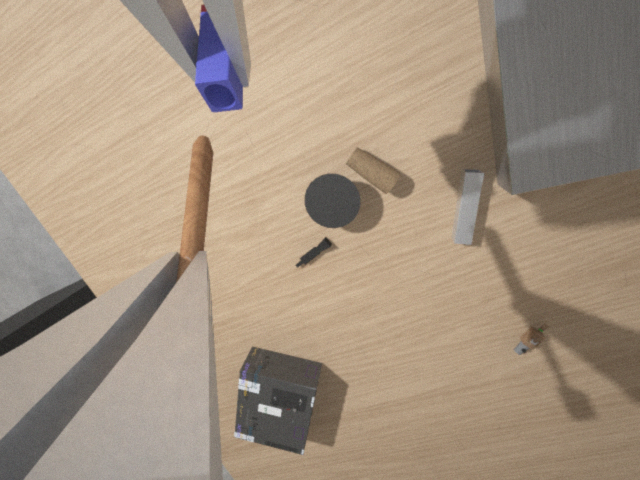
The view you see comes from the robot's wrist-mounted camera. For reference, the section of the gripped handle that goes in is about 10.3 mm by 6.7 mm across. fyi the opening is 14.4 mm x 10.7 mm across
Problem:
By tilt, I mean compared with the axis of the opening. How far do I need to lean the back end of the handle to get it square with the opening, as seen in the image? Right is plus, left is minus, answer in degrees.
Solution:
2.2°
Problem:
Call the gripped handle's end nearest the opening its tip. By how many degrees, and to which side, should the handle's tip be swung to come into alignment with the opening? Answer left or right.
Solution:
2.2 degrees, left
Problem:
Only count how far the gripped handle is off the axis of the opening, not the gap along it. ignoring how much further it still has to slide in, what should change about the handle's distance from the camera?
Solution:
make it closer
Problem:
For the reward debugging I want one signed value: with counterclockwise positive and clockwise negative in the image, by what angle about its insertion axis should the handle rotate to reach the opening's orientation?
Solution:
10.6°
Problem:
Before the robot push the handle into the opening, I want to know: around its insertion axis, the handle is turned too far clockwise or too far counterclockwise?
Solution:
Too far clockwise
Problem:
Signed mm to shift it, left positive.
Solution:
-5.0 mm
